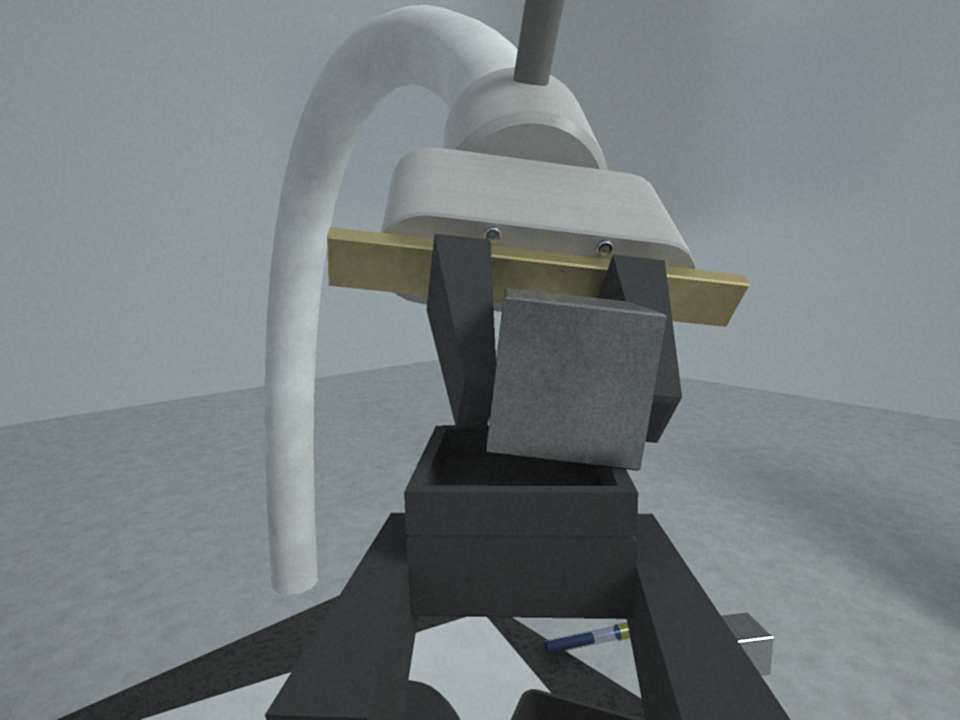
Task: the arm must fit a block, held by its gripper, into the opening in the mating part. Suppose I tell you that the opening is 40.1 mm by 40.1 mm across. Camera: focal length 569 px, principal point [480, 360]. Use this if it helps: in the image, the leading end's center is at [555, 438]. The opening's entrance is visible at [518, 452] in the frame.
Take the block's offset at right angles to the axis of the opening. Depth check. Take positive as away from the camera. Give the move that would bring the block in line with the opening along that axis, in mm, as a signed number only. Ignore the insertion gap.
-3.9
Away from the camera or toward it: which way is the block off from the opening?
away
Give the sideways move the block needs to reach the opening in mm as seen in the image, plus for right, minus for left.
-8.9 mm
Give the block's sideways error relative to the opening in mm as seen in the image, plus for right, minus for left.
+8.9 mm
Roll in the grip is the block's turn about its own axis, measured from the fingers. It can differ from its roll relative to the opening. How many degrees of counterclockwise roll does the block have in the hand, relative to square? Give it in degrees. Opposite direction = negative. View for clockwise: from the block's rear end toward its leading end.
-8.1
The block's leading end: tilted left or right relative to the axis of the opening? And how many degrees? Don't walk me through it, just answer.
Left, 7.8°
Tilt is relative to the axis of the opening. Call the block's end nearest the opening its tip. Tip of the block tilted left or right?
Left
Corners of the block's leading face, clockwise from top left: [491, 413], [609, 427], [637, 470], [488, 453]
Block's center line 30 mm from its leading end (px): [573, 317]
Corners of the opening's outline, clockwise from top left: [446, 428], [592, 427], [618, 485], [422, 485]
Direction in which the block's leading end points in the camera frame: [-0.11, 0.98, 0.18]
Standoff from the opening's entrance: 2.4 mm
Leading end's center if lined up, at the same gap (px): [518, 443]
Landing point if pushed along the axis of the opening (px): [555, 447]
